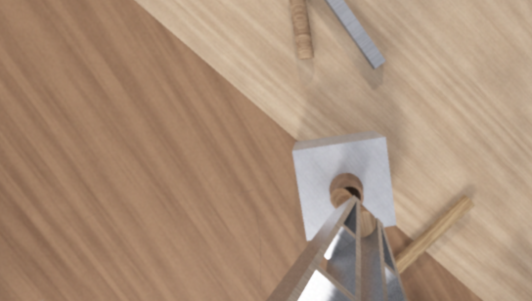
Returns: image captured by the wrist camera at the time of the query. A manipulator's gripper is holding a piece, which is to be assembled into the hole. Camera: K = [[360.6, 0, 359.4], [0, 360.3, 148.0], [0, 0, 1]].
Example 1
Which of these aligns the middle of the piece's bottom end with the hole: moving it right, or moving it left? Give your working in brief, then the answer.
Tip at [339, 197], hole at [349, 198]
Gap along the axis ≈ 5.4 mm
Pushed straight in, it lands at [339, 195]
Its miss has a component of 8.9 px left
Scale that way ≈ 1.92 px/mm
Offset = 8.9 / 1.92 = 4.6 mm
Answer: right
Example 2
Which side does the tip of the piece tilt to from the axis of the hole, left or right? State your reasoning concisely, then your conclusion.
Tip at [339, 197]
30 mm back along its center line: [356, 215]
If it were straight, that would be at [345, 217]
The difference has a component of 11.1 px right
At about 2.35 px/mm, that's 11.1 / 2.35 = 4.7 mm
Its back end leans asin(4.7 / 30) = 9° that way, so its tip points left
Answer: left
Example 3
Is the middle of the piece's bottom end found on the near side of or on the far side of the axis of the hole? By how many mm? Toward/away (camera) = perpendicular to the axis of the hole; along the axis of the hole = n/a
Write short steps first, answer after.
Tip at [339, 197], hole at [349, 198]
Gap along the axis ≈ 5.4 mm
Pushed straight in, it lands at [339, 195]
Its miss has a component of 6.0 px to the near side
Scale that way ≈ 1.84 px/mm
Offset = 6.0 / 1.84 = 3.3 mm
Answer: near side, 3.3 mm
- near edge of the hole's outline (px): [345, 187]
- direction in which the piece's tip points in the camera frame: [-0.29, -0.13, 0.95]
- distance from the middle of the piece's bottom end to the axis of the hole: 5.7 mm
